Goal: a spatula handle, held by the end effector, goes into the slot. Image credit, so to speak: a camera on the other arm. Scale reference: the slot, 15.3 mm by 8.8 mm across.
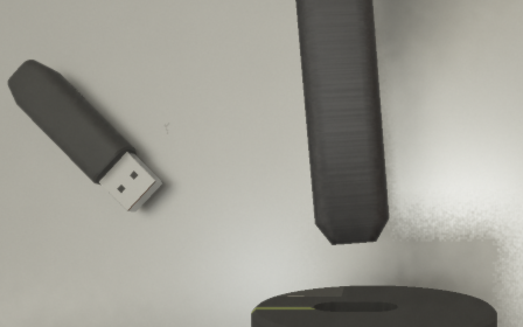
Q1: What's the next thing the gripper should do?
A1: Swing the spatula handle's back end 5 degrees right and 4 degrees toward the camera, pivoting on its leading end. Twist it 4 degrees clockwise, as seen from its back end. Shift the spatula handle 2.0 mm toward the camera. Then slide it straight in.
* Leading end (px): x=354, y=243
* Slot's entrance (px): x=355, y=306
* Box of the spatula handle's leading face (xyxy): [331, 241, 376, 245]
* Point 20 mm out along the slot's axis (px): x=355, y=195
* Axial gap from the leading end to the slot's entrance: 11.3 mm
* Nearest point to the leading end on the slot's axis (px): x=355, y=244
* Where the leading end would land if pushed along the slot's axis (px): x=354, y=304
